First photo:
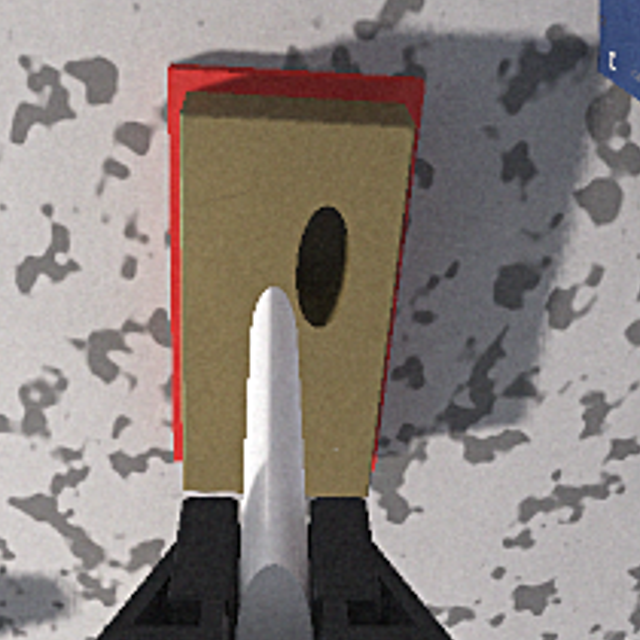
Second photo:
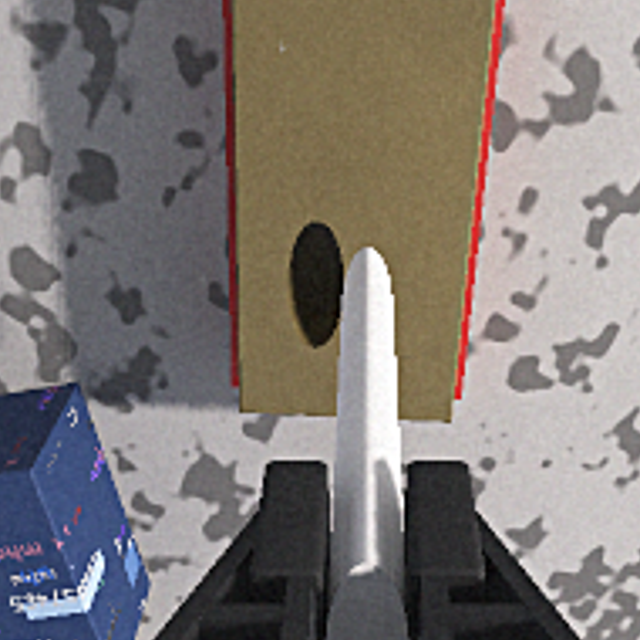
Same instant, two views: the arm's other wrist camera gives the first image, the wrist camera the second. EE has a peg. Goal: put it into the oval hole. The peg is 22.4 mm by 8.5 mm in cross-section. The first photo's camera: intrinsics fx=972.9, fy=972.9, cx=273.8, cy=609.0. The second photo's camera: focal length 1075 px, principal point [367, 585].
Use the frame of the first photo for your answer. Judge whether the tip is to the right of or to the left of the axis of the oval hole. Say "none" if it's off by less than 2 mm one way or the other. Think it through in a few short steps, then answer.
Tip at [274, 347], oval hole at [322, 269]
Gap along the axis ≈ 27.0 mm
Pushed straight in, it lands at [273, 293]
Its miss has a component of 50.6 px to the left
Scale that way ≈ 4.91 px/mm
Offset = 50.6 / 4.91 = 10.3 mm
Answer: Left
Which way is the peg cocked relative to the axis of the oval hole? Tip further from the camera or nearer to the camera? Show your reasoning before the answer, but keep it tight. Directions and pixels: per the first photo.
If it were straight, the peg would be seen about 23° from end-on
It's seen about 22° from end-on
Its tail end leans 23 - 22 = 1° nearer to the camera, so its tip points further from the camera
Answer: Further
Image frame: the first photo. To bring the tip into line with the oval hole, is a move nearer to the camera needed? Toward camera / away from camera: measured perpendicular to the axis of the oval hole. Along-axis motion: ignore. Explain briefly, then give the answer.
The first photo: tip at [274, 347], oval hole at [322, 269]
The second photo: tip at [367, 313], oval hole at [315, 287]
Let g be the gap along the axis, d the offset away from the first photo's camera, and s the offset to the right in the first photo
s ≈ -10.3 mm
In the first photo it looks 12.2 mm out along the axis: 0.33 g + 0.94 d + 0.07 s = 12.2
In the second photo it looks 3.1 mm out along the axis: 0.34 g - 0.92 d + 0.22 s = 3.1
Solving: g = 27.2 mm, d = 4.2 mm
Answer: Yes
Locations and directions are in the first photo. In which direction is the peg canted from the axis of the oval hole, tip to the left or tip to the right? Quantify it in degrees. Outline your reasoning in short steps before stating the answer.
Tip at [274, 347]
50 mm back along its center line: [274, 481]
If it were straight, that would be at [275, 491]
The difference has a component of 0.7 px to the left
At about 6.99 px/mm, that's 0.7 / 6.99 = 0.1 mm
Its tail end leans asin(0.1 / 50) = 0° that way
Answer: 0 degrees
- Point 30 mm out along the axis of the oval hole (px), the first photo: [330, 328]
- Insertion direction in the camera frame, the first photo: [0.00, -0.62, 0.78]
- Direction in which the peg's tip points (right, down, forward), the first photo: [0.00, -0.60, 0.80]
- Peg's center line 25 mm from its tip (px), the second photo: [367, 380]
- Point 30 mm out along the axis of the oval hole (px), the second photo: [308, 348]
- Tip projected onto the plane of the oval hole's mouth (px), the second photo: [367, 261]
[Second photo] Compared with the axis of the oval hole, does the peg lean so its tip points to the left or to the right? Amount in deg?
0 degrees
